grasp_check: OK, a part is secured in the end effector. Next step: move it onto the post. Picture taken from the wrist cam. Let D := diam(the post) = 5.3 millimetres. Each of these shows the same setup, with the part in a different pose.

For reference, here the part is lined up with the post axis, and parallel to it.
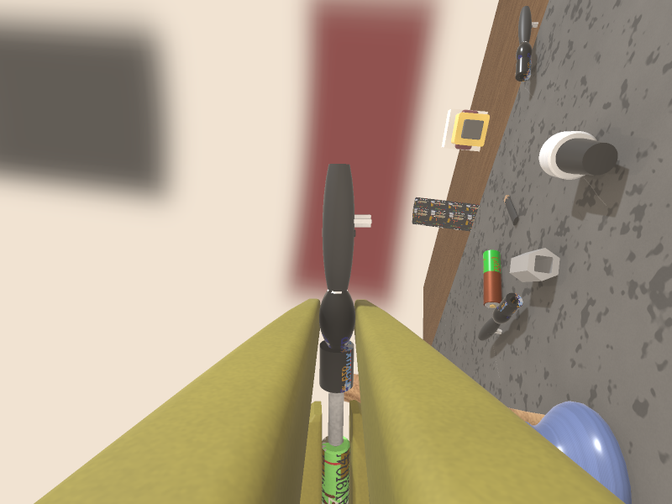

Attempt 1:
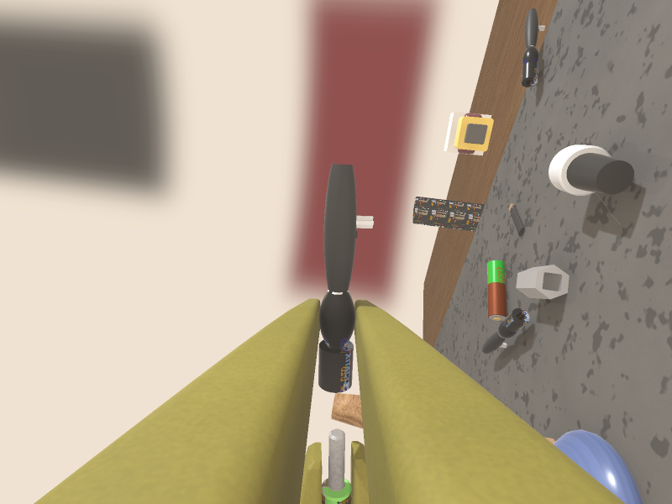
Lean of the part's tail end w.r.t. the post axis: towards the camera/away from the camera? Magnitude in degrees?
1 degree towards
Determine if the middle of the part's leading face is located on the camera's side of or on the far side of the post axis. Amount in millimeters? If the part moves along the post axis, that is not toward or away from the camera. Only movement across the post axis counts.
10.1 mm to the far side
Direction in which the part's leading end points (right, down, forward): [-0.03, 0.98, 0.19]
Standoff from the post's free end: 11.1 mm

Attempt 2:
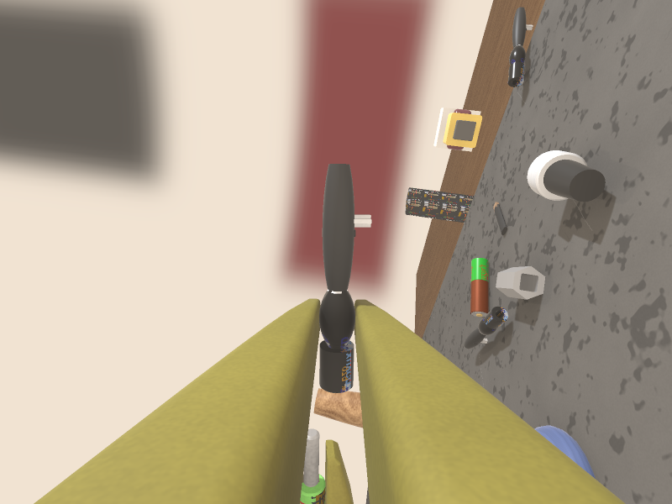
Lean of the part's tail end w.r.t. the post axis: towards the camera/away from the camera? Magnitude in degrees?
2 degrees away
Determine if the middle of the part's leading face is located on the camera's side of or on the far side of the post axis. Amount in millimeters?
4.6 mm to the far side
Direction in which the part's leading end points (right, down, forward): [-0.01, 0.99, 0.17]
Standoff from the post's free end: 15.2 mm

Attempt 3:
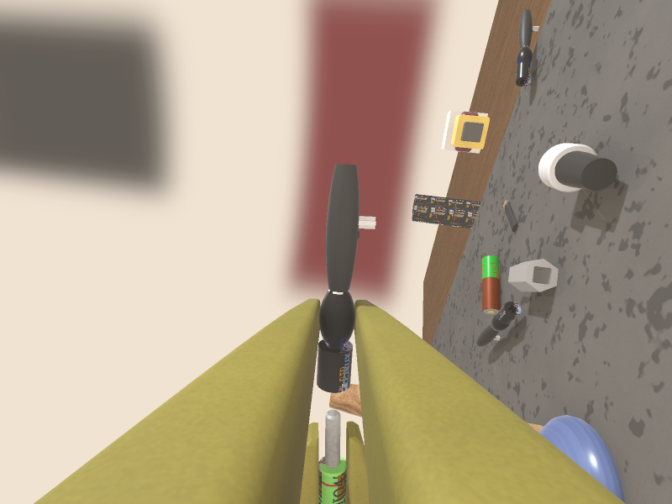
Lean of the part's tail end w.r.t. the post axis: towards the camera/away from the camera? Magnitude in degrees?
0 degrees
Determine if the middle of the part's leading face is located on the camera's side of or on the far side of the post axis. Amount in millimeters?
1.5 mm to the far side
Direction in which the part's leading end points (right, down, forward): [-0.05, 0.98, 0.19]
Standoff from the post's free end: 10.0 mm

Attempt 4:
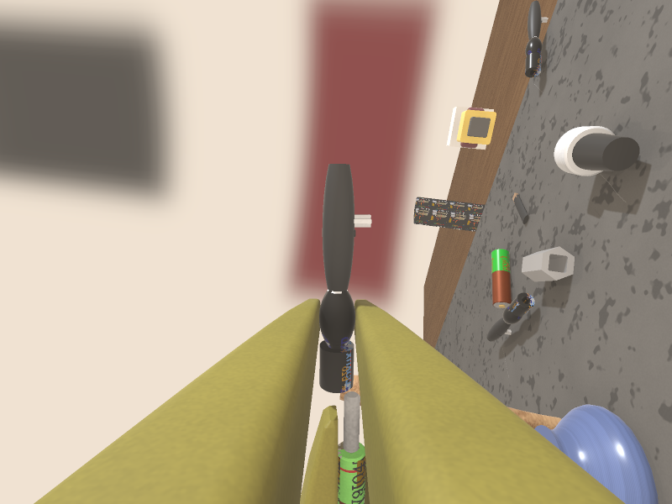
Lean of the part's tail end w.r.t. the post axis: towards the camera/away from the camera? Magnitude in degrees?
0 degrees
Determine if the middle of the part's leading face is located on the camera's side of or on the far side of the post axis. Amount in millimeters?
5.0 mm to the far side
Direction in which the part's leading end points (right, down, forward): [-0.01, 0.99, 0.17]
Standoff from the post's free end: 0.6 mm
